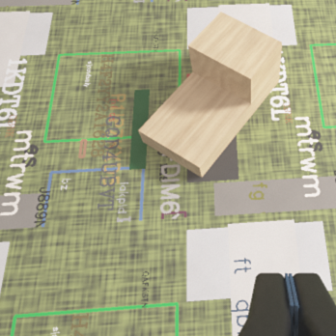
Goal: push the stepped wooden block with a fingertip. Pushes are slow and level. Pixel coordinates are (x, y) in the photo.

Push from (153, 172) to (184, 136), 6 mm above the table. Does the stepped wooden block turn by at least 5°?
No.
